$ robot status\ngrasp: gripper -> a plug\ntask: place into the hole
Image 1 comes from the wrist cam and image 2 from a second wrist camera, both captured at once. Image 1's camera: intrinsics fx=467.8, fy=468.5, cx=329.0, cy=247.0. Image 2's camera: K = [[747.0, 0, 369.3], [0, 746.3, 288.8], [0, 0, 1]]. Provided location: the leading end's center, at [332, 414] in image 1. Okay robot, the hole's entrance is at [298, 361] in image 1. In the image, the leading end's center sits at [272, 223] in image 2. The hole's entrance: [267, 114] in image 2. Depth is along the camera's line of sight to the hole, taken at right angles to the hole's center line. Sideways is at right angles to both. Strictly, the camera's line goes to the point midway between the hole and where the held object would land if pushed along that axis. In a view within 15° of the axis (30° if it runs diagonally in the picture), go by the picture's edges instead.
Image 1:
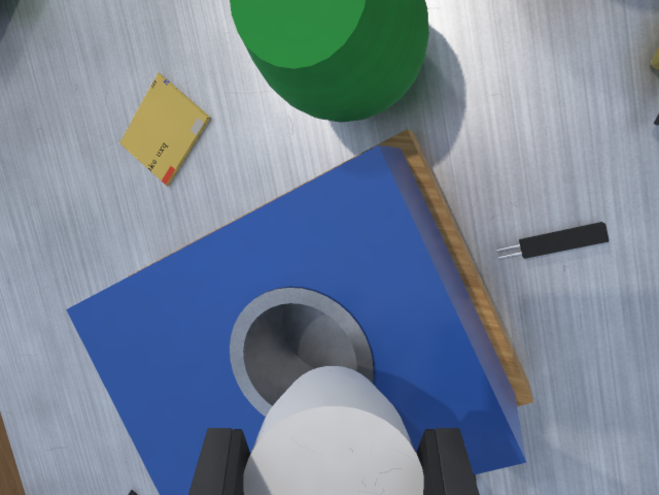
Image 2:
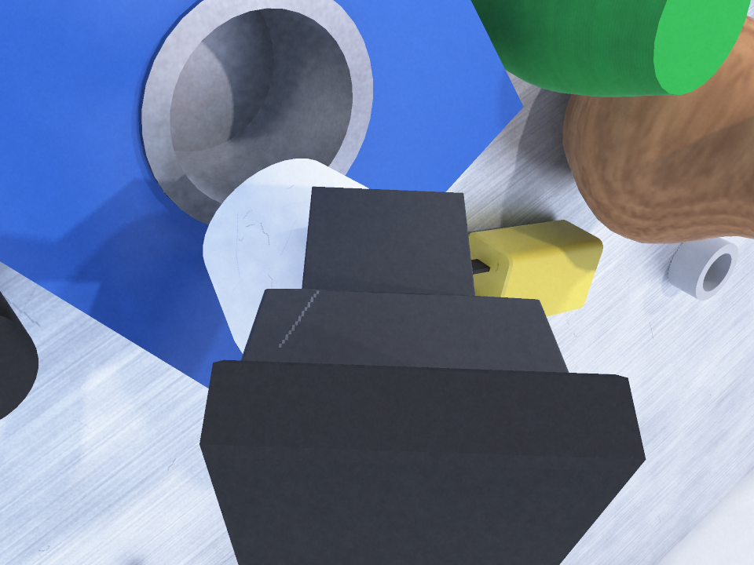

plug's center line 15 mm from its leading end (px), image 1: [333, 448]
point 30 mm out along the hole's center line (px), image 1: [249, 418]
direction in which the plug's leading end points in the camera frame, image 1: [0.00, -0.15, 0.99]
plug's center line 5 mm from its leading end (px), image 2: [289, 243]
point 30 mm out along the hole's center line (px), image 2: [368, 181]
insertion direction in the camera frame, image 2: [-0.56, -0.47, 0.68]
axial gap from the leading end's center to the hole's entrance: 10.4 mm
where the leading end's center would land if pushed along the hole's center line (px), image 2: [244, 199]
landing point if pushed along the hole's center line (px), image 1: [343, 394]
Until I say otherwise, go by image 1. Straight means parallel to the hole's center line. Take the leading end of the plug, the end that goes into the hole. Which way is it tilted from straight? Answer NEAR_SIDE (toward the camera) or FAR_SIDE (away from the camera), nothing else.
FAR_SIDE
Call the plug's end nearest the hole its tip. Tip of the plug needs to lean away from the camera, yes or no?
No
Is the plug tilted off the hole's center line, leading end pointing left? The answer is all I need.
yes
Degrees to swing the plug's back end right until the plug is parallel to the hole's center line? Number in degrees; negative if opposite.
-13
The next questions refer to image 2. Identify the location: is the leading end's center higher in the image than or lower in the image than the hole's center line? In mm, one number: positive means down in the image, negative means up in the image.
13.9
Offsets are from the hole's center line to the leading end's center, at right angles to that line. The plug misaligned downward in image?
Yes
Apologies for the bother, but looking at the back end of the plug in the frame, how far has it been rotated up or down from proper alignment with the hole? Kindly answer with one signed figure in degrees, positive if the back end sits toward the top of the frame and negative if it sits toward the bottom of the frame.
-8°
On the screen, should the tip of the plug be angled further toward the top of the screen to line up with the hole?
No
